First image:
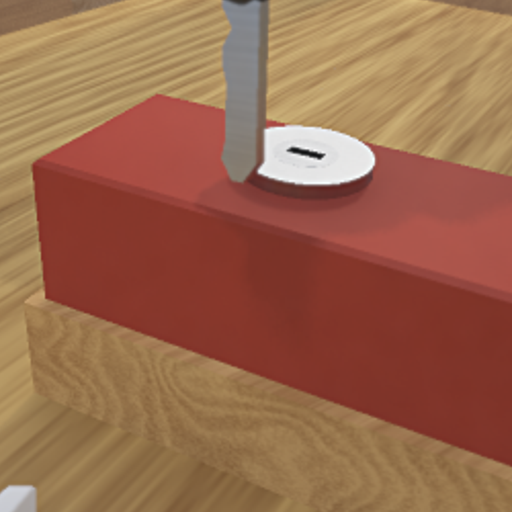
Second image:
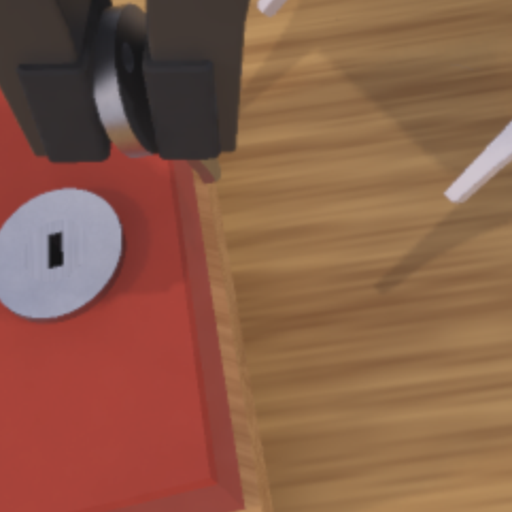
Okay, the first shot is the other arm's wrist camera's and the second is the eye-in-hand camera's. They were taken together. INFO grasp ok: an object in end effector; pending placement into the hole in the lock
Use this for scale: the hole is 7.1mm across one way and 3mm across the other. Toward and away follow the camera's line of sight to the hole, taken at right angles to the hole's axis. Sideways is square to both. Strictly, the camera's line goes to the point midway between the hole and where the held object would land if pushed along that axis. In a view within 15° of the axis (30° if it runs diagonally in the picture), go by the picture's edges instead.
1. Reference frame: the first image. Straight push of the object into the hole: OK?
No. Tilt the object's rear end 2° to the right and 10° nearer to the camera, pivoting on its tip. Turn it 9° anticlockwise, as seen from its rear end. Move the object 10 mm to the right and 32 mm further from the camera. Then slide it straight in.
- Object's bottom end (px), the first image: (241,179)
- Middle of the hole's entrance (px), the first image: (305,153)
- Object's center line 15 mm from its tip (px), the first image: (243,76)
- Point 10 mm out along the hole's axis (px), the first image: (310,102)
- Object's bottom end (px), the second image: (214,173)
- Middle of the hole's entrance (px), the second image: (55,250)
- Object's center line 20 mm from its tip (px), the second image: (177,130)
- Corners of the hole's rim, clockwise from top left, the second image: (47,234), (62,231), (63,265), (48,269)
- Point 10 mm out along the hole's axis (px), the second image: (36,227)
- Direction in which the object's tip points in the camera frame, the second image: [0.24, 0.48, 0.85]
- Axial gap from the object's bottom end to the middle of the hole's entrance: 9 mm
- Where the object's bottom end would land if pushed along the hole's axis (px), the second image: (222,196)
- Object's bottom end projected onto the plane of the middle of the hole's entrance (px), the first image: (238,234)
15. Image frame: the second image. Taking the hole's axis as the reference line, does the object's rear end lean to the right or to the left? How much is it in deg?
10° left
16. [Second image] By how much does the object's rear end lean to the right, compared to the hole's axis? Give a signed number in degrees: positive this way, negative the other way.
-10
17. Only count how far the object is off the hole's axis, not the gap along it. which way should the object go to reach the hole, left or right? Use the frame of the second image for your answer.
left
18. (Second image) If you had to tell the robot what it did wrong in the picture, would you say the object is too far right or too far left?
I'd say it's too far right.
